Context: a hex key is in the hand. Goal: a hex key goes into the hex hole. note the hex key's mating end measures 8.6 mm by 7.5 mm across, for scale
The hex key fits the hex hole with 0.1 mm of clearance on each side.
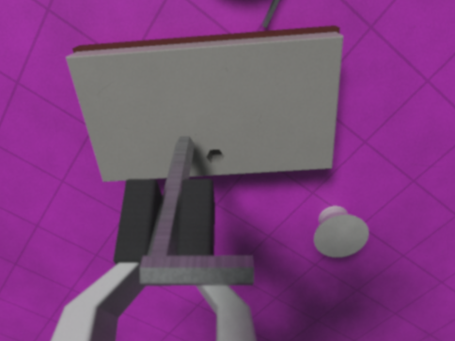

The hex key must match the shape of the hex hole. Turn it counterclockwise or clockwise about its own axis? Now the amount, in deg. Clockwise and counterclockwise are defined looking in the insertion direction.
4 degrees counterclockwise

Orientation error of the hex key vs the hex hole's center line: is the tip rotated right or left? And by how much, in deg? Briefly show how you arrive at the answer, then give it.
Tip at [185, 143]
50 mm back along its center line: [170, 213]
If it were straight, that would be at [167, 204]
The difference has a component of 4.7 px right
At about 3.0 px/mm, that's 4.7 / 3.0 = 1.6 mm
Its tail end leans asin(1.6 / 50) = 2° that way, so its tip points left
So: 2 degrees left

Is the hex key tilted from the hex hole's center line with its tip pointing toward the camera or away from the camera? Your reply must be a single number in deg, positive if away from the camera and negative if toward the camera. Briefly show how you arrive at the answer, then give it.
Tip at [185, 143]
50 mm back along its center line: [170, 213]
If it were straight, that would be at [167, 204]
The difference has a component of 8.5 px away from the camera
At about 2.41 px/mm, that's 8.5 / 2.41 = 3.5 mm
Its tail end leans asin(3.5 / 50) = 4° that way, so its tip points toward the camera
So: -4

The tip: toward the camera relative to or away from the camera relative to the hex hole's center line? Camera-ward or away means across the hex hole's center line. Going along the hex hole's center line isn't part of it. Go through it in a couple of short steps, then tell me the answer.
Tip at [185, 143], hex hole at [215, 156]
Gap along the axis ≈ 6.0 mm
Pushed straight in, it lands at [186, 137]
Its miss has a component of 12.9 px toward the camera
Scale that way ≈ 1.9 px/mm
Offset = 12.9 / 1.9 = 6.8 mm
So: Toward
